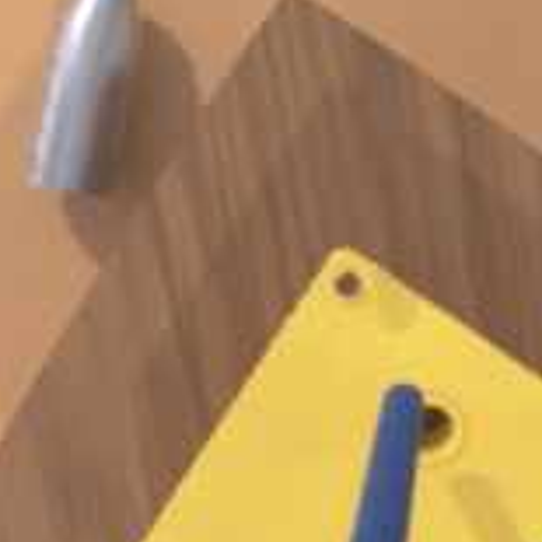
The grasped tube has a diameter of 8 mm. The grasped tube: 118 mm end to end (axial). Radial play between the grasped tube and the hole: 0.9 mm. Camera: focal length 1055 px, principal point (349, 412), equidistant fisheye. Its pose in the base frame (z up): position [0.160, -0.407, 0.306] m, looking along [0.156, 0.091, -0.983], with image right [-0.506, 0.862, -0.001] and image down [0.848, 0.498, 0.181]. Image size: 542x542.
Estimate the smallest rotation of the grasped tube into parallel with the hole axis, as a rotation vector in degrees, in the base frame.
[0, -13, 0]
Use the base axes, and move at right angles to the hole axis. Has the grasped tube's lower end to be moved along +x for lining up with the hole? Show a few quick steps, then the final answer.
Move right ≈ 5.8 mm, along [-0.51, 0.86, 0.00]
Move toward the bottom of the picture ≈ 7.5 mm, along [0.86, 0.51, 0.00]
x: 5.8 × -0.51 + 7.5 × 0.86 = 3.5 mm
Answer: yes
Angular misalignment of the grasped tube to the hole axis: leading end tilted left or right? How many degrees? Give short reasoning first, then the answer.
Leading end at (403, 402)
50 mm back along its center line: (381, 528)
If it were straight, that would be at (421, 464)
The difference has a component of 39.0 px left
At about 7.14 px/mm, that's 39.0 / 7.14 = 5.5 mm
Its rear end leans asin(5.5 / 50) = 6° that way, so its leading end points right
Answer: 6 degrees right
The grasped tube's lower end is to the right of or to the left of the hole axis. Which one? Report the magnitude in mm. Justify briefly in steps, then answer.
Leading end at (403, 402), hole at (430, 430)
Gap along the axis ≈ 11.1 mm
Pushed straight in, it lands at (400, 392)
Its miss has a component of 29.7 px left
Scale that way ≈ 5.09 px/mm
Offset = 29.7 / 5.09 = 5.8 mm
Answer: 5.8 mm left
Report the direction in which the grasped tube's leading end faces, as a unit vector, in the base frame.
[-0.22, 0.00, -0.98]
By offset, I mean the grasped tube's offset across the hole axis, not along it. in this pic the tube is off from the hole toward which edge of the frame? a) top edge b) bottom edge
a
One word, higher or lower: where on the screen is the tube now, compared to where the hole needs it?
higher
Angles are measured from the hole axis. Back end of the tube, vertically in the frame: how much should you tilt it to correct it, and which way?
11°, up
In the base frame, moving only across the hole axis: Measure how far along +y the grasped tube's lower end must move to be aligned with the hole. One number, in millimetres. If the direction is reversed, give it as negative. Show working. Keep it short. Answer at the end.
Move right ≈ 5.8 mm, along [-0.51, 0.86, 0.00]
Move toward the bottom of the picture ≈ 7.5 mm, along [0.86, 0.51, 0.00]
y: 5.8 × 0.86 + 7.5 × 0.51 = 8.8 mm
Answer: 8.8
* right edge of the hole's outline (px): (454, 430)
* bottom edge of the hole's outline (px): (429, 454)
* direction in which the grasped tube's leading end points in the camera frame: [0.11, -0.36, 0.92]
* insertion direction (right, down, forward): [0.00, -0.18, 0.98]
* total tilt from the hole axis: 13 degrees
